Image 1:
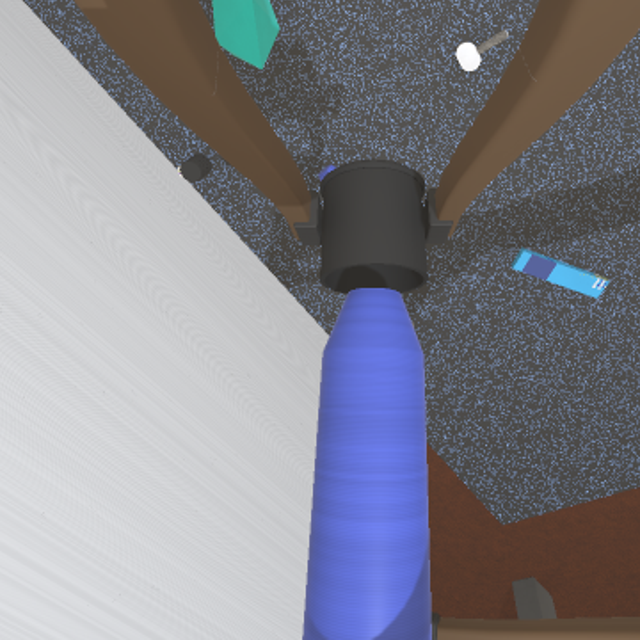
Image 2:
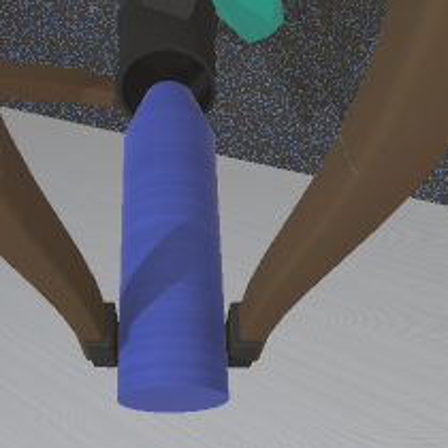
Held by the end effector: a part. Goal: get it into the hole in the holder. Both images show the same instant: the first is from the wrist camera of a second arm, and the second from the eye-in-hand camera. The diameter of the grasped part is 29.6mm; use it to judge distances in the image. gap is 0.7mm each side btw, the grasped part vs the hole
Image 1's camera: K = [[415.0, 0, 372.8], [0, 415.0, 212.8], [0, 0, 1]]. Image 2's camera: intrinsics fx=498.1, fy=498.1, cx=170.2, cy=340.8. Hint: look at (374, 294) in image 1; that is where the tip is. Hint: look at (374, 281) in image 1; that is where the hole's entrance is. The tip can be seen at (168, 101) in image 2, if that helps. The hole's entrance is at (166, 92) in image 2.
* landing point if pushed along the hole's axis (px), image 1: (374, 282)
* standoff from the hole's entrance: 4.0 mm

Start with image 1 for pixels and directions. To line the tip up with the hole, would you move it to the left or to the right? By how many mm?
0.0 mm
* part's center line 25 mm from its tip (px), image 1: (372, 381)
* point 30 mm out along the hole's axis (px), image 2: (166, 161)

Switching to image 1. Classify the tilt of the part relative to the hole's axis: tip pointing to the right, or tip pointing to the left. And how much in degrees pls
2 degrees right

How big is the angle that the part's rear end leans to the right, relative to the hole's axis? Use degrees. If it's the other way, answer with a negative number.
-2
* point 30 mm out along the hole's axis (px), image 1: (375, 384)
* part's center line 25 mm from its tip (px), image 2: (169, 161)
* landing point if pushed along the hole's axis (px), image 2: (168, 92)

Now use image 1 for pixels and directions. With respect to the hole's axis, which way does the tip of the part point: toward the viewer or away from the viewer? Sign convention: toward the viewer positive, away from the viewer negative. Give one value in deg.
+2

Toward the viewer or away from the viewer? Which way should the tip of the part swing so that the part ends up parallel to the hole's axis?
away

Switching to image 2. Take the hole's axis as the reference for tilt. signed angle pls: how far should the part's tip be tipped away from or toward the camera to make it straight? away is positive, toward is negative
+2°
